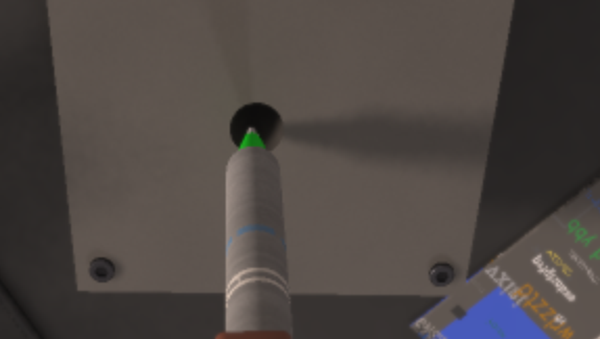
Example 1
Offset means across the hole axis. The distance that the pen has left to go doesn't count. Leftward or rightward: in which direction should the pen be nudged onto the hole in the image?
Rightward
